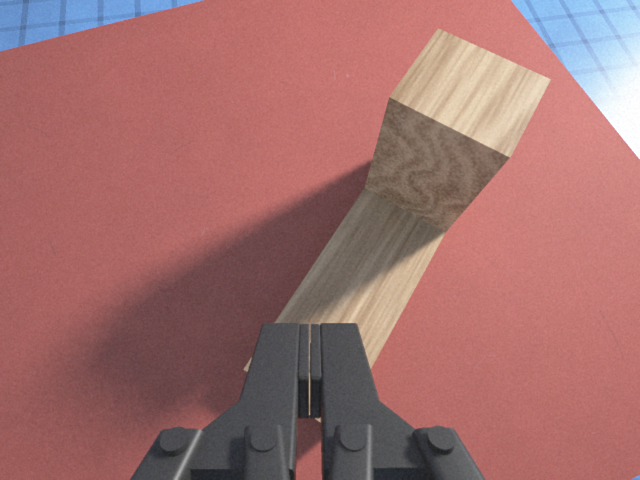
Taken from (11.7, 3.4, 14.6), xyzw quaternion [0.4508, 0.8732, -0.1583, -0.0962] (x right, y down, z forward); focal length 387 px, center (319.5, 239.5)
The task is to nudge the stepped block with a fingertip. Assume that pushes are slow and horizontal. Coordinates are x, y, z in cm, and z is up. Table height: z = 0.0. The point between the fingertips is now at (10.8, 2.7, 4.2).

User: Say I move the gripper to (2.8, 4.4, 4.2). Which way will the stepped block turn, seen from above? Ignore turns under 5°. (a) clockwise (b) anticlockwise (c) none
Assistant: b
